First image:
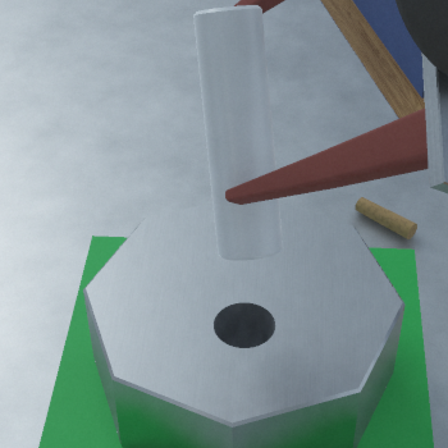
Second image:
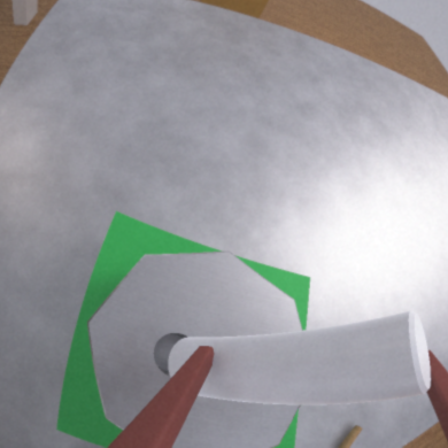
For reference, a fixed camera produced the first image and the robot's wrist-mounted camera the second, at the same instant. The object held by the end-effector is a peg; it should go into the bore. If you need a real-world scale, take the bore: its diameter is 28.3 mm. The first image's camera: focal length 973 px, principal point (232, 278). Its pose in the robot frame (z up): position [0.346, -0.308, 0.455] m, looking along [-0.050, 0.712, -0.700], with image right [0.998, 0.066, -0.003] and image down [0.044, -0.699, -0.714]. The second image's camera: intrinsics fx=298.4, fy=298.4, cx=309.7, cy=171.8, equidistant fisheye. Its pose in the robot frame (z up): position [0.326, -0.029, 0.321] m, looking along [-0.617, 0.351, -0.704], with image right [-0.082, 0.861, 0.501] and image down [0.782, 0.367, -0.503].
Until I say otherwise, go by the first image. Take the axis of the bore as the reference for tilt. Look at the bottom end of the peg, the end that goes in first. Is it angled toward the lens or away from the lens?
toward
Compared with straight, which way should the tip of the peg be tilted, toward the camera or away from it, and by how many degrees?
Away from the camera, 32°
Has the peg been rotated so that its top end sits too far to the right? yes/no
no
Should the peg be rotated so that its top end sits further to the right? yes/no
yes
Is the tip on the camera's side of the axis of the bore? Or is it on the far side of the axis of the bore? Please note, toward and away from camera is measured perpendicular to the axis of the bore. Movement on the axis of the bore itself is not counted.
far side
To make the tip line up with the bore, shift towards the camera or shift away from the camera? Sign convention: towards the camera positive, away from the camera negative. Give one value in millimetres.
2
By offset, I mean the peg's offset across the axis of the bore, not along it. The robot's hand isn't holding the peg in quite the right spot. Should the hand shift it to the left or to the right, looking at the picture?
It should shift it to the left.
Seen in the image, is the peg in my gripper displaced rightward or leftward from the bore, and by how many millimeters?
Rightward, 3 mm
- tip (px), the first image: (250, 254)
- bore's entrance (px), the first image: (244, 324)
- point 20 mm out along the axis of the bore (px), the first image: (244, 294)
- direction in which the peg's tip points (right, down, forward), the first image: [0.10, 0.97, 0.21]
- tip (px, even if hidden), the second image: (190, 365)
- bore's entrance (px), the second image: (177, 355)
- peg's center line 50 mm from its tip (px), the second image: (280, 368)
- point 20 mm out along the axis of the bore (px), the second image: (181, 357)
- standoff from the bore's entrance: 42 mm
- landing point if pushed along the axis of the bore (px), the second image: (179, 360)
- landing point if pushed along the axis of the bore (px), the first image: (249, 321)
